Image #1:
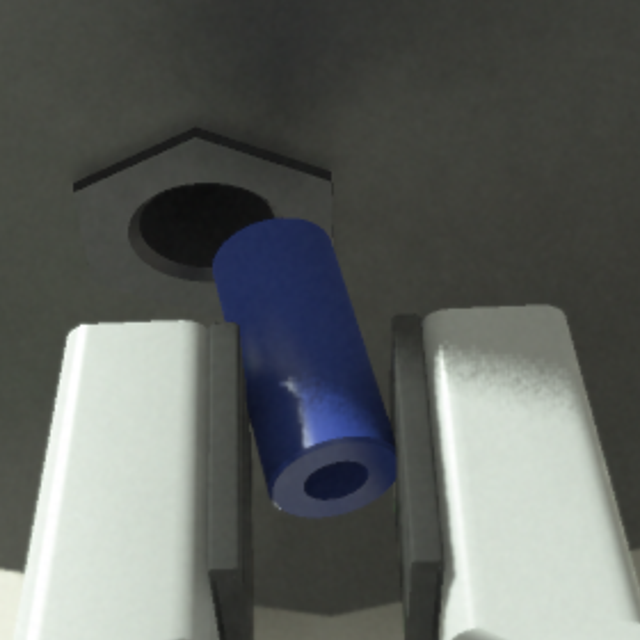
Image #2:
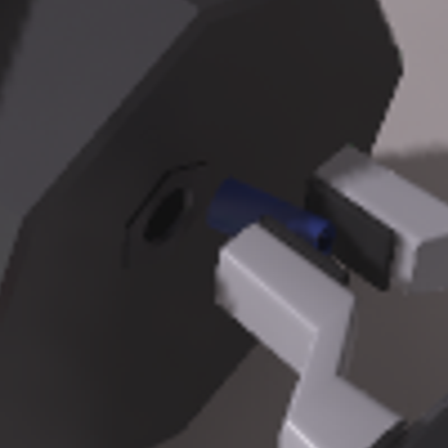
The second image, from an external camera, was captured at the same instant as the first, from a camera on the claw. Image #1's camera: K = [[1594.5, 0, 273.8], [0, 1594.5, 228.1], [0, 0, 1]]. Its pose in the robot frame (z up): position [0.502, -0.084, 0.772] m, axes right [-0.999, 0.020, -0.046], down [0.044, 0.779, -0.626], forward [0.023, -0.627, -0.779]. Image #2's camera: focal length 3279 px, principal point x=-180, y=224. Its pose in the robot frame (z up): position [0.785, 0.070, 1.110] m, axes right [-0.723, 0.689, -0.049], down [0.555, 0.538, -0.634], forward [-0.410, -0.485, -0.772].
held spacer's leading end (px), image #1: x=272, y=260
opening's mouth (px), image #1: x=207, y=234
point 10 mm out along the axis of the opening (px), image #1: x=206, y=337
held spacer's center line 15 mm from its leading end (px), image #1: x=319, y=423
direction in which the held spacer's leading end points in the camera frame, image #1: [-0.21, -0.73, 0.65]
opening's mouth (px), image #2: x=168, y=217
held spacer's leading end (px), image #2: x=220, y=202
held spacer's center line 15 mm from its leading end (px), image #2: x=298, y=236
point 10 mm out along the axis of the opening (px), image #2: x=211, y=248
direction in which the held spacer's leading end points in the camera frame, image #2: [-0.81, -0.39, 0.43]
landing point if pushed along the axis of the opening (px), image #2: x=190, y=180
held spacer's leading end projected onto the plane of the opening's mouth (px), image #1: x=271, y=188
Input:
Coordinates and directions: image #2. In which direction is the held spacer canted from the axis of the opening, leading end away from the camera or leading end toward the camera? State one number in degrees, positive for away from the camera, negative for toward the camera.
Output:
-3.9
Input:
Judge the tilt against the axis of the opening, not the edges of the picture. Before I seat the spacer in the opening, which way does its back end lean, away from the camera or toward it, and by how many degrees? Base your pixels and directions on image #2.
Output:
Away from the camera, by 3.9 degrees.
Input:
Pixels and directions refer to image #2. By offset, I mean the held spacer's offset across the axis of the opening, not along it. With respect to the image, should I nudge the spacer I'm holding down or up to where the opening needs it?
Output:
down
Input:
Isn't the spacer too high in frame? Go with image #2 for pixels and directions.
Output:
Yes
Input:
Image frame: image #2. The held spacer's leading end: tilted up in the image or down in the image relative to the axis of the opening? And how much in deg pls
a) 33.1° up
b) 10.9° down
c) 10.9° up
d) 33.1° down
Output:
b
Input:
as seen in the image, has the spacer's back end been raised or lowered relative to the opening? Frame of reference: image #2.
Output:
it's been raised.
